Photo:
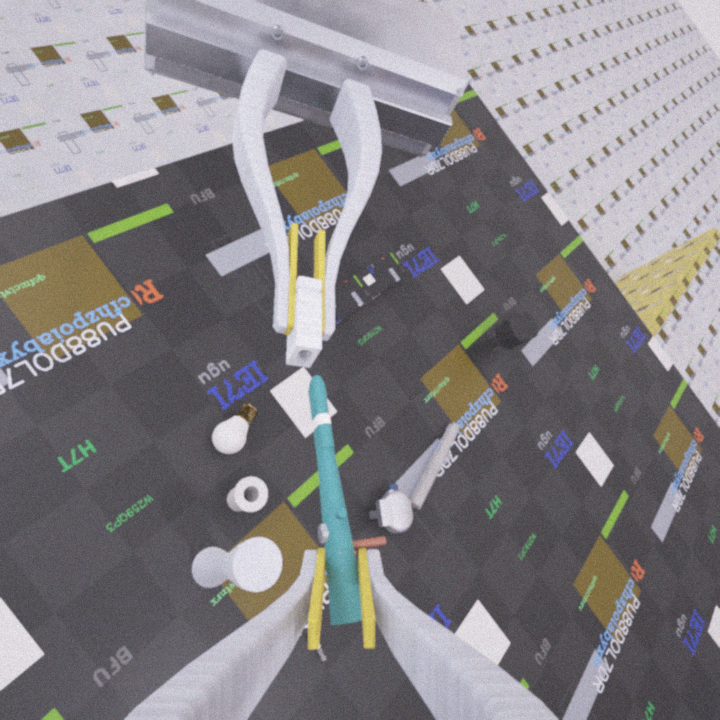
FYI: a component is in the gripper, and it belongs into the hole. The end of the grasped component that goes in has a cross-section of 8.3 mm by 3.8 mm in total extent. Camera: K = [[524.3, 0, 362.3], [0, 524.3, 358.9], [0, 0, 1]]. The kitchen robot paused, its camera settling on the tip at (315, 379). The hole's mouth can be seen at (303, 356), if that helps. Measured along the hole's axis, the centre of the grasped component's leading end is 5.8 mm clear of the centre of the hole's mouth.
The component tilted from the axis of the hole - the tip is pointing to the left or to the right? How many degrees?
Left, 8°

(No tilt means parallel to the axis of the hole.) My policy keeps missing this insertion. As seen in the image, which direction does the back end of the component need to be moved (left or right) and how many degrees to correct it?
Left, 8 degrees

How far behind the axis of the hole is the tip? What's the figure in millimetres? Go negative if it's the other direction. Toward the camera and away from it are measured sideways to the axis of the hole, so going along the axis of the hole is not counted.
2.9

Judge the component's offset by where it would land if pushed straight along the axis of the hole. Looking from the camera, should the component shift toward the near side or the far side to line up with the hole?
Near side

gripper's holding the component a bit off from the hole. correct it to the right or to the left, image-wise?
to the left

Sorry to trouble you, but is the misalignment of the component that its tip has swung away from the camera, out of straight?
No

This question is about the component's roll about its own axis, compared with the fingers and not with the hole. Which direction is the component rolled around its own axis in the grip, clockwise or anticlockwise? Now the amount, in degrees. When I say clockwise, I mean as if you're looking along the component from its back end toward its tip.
Clockwise, 17°

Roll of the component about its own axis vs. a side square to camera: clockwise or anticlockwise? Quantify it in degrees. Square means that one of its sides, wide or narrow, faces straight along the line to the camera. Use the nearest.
Clockwise, 17°
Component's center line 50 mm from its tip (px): (340, 560)
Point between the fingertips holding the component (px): (342, 558)
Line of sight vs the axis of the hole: 61°
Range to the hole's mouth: 15.3 cm
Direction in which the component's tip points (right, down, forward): [-0.17, -0.90, 0.40]
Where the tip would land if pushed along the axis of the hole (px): (315, 361)
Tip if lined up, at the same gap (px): (302, 374)
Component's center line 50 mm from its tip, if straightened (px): (313, 562)
